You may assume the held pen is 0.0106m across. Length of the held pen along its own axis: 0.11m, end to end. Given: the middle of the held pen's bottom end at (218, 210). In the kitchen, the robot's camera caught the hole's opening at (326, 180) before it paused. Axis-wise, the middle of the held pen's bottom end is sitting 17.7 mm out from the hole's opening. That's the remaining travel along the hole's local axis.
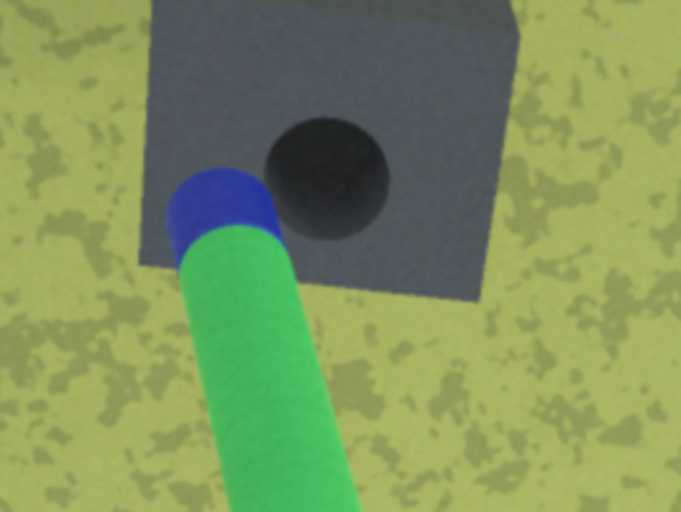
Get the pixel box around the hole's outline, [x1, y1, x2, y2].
[263, 117, 390, 241]

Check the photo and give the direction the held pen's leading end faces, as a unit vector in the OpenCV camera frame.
[-0.21, -0.71, 0.67]

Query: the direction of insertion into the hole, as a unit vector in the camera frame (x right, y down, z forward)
[-0.04, -0.56, 0.83]

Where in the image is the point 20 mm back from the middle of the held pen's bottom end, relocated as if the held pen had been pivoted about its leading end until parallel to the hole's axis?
(207, 288)

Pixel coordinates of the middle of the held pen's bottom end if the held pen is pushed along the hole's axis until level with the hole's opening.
(227, 152)

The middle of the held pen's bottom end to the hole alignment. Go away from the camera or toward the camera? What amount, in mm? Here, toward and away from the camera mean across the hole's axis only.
1.9 mm away

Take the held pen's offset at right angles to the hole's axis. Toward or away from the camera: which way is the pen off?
Toward the camera

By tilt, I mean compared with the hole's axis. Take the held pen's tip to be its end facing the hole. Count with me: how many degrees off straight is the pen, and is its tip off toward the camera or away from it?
12 degrees, toward the camera.

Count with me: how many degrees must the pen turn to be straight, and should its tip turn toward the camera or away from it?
12 degrees, away from the camera.

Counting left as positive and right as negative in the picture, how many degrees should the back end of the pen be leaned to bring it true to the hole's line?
12°

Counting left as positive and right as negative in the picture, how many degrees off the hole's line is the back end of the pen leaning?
-12°

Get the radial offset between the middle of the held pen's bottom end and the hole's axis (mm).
10.8
